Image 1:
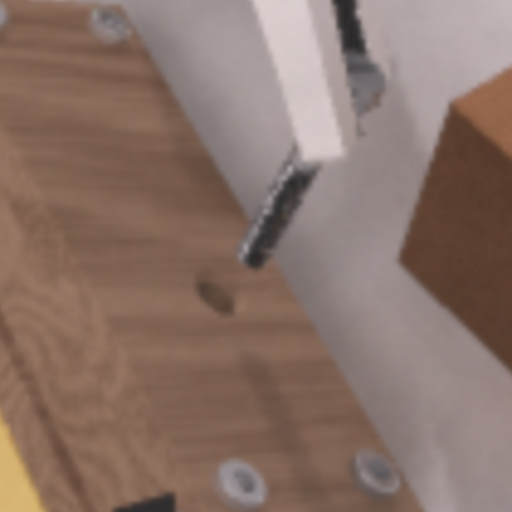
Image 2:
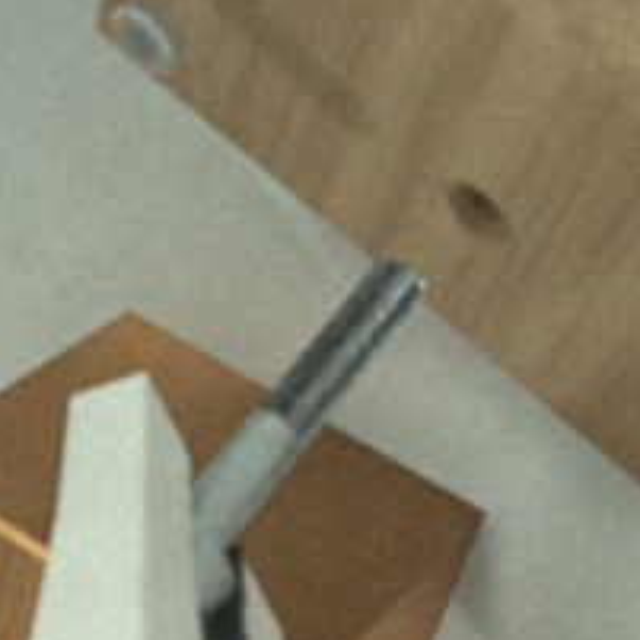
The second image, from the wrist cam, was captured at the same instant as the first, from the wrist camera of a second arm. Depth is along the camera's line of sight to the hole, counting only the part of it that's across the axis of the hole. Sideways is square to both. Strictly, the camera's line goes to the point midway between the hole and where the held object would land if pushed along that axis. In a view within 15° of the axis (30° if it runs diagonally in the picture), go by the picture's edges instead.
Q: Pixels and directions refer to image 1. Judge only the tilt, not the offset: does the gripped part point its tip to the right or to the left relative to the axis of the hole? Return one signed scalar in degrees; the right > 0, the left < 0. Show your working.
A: Tip at (250, 259)
20 mm back along its center line: (322, 129)
If it were straight, that would be at (342, 142)
The difference has a component of 23.5 px to the left
At about 8.97 px/mm, that's 23.5 / 8.97 = 2.6 mm
Its tail end leans asin(2.6 / 20) = 7° that way, so its tip points to the right
=> 7
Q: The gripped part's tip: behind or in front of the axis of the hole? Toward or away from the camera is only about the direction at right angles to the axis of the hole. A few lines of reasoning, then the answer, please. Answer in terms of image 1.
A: Image 1: tip at (250, 259), hole at (220, 293)
Image 2: tip at (401, 278), hole at (471, 221)
Let g be the gap along the axis, d the offset away from image 1's camera, and s the offset to the right in image 1
s ≈ 0.2 mm
In image 1 it looks 5.4 mm out along the axis: 0.82 g + 0.57 d = 5.4
In image 2 it looks -0.6 mm across the axis (down is positive): 0.71 d - 0.7 s = -0.6
Solving: g = 7.0 mm, d = -0.6 mm
=> in front
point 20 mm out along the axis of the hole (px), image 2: (279, 413)
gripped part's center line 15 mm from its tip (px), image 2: (276, 433)
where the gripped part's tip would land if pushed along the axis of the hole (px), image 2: (466, 213)
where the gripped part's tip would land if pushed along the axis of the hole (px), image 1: (219, 297)
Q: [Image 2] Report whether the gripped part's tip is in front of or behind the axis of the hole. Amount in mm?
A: 0.3 mm in front
